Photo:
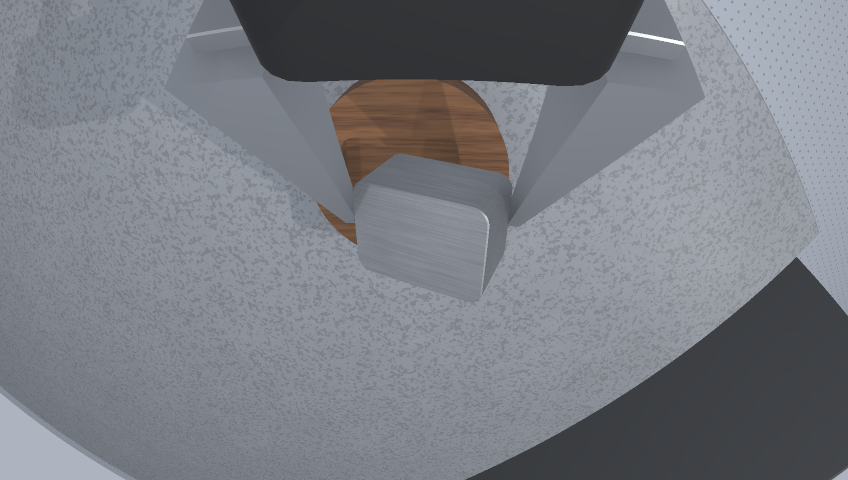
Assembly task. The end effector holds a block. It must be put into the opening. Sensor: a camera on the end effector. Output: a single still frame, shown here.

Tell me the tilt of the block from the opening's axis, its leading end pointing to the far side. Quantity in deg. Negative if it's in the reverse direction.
-3
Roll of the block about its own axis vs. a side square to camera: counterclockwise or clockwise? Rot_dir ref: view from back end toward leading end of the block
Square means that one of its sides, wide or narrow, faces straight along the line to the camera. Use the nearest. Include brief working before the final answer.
Across its leading end, its midline runs from (392, 194) to (507, 221)
Square to the camera, that would run from (400, 166) to (494, 247)
So it's rolled about 33° counterclockwise
Answer: Counterclockwise
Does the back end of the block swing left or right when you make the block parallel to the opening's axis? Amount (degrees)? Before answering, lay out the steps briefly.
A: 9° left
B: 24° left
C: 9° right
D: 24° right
Leading end at (447, 206)
30 mm back along its center line: (419, 240)
If it were straight, that would be at (449, 243)
The difference has a component of 30.0 px left
At about 2.49 px/mm, that's 30.0 / 2.49 = 12.0 mm
Its back end leans asin(12.0 / 30) = 24° that way, so its leading end points right
Answer: D
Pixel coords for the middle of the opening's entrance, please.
(399, 179)
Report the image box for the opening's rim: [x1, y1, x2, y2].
[339, 137, 459, 218]
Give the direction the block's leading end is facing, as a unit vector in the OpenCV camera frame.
[0.44, -0.50, 0.75]
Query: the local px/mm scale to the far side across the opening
1.7
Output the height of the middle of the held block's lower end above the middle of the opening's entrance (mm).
27.0 mm
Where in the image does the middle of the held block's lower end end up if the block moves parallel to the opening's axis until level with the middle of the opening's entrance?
(446, 181)
